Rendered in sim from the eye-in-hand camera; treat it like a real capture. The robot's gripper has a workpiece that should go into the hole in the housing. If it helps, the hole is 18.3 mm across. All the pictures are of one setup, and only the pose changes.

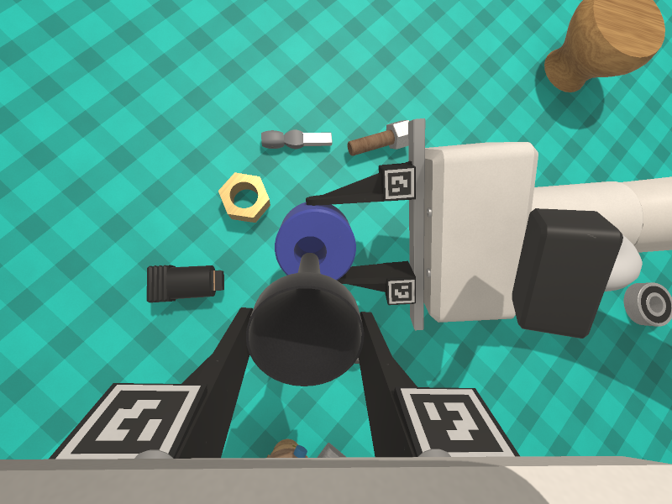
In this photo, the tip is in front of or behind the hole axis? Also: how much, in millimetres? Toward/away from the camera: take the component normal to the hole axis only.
0.0 mm
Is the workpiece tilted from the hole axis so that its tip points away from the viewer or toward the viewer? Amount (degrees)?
0.0°
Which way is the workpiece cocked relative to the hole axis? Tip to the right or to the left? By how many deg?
0.0°
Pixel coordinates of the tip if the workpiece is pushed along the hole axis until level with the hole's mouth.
(310, 252)

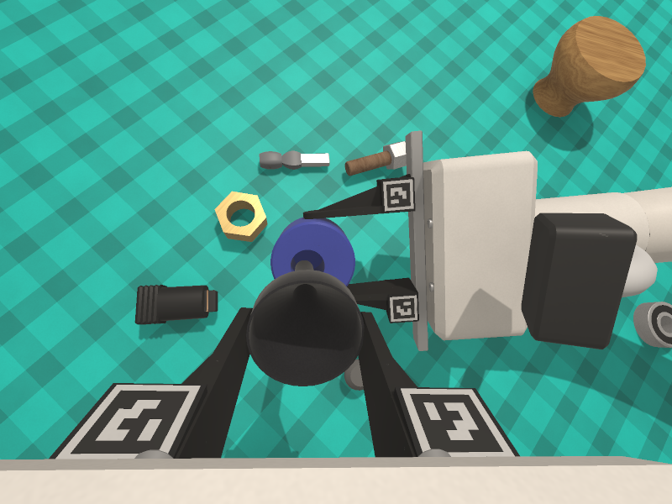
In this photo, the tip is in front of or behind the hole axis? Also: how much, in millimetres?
0.2 mm in front
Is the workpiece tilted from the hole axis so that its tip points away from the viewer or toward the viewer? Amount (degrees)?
1.1° toward
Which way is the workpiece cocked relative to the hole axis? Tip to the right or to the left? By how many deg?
2.5° left
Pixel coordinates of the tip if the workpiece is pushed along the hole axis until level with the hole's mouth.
(304, 265)
